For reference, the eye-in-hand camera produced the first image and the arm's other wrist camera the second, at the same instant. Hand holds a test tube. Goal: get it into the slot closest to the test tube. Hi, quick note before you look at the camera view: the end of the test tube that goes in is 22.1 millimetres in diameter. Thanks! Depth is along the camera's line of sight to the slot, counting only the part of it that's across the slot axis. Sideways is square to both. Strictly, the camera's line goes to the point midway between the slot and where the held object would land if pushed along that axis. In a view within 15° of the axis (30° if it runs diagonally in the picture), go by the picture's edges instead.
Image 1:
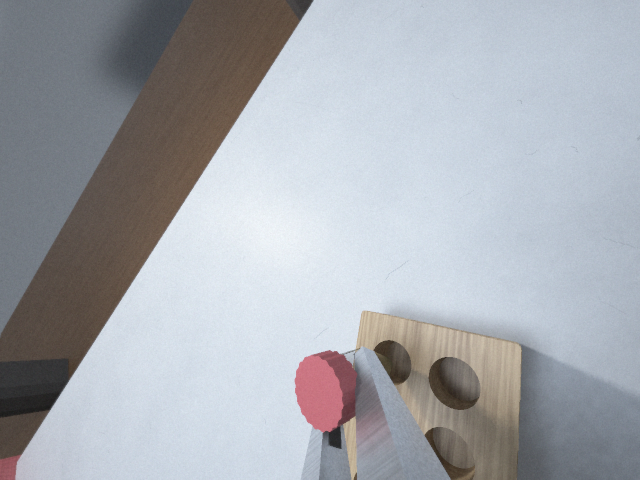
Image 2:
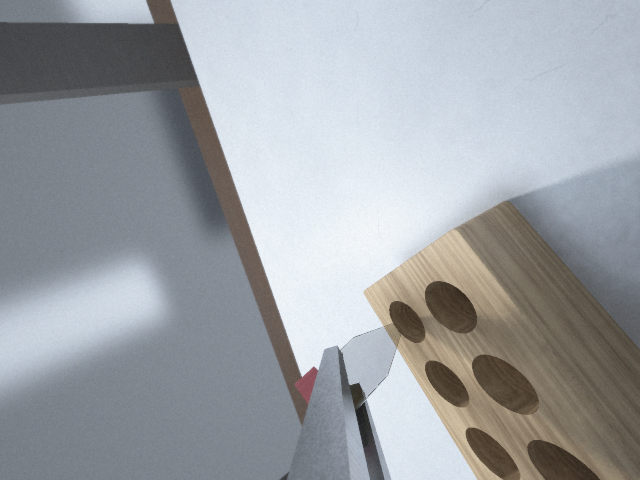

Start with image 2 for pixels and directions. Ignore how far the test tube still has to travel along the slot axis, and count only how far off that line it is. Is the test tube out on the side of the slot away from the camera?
No

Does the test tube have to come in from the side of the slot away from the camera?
No

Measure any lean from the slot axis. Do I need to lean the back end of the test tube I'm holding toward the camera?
Yes.

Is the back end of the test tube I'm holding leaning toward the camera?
No.

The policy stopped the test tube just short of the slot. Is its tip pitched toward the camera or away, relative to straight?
Its tip is pitched toward the camera.

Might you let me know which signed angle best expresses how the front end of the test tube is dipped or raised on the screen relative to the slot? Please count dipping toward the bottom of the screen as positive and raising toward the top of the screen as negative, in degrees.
-9°

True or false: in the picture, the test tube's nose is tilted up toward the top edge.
True
